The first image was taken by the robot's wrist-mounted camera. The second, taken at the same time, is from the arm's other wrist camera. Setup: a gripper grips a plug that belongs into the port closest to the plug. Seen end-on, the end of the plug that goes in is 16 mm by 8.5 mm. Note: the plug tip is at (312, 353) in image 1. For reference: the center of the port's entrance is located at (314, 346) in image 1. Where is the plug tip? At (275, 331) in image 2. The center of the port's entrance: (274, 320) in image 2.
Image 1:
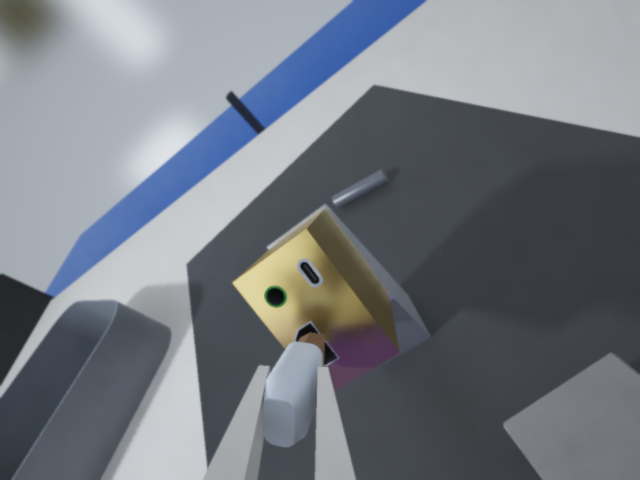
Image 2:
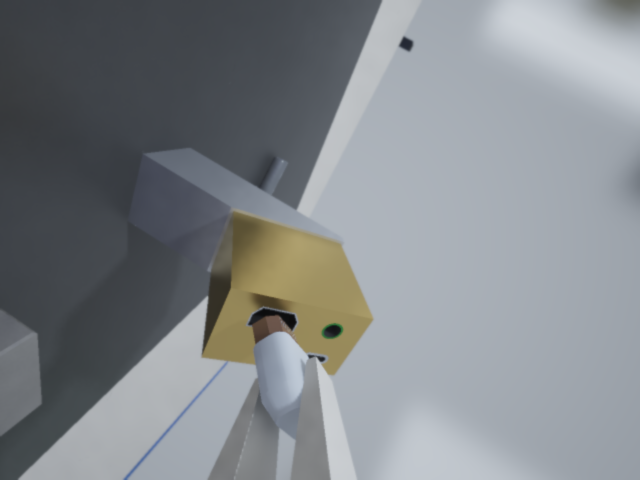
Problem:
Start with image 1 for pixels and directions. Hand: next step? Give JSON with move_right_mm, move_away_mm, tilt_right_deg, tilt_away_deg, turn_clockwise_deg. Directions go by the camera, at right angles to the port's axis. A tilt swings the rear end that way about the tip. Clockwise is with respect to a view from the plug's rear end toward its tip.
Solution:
{"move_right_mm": 0.0, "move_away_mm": 0.1, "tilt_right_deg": 6, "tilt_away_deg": -1, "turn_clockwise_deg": -38}
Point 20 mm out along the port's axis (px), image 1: (304, 380)
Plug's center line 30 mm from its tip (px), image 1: (283, 414)
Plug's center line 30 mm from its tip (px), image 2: (296, 412)
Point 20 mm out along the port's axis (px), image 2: (280, 369)
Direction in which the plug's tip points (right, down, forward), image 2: [-0.29, -0.49, 0.83]
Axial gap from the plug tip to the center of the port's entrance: 5.0 mm
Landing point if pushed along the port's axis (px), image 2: (274, 320)
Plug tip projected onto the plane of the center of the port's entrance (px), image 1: (314, 346)
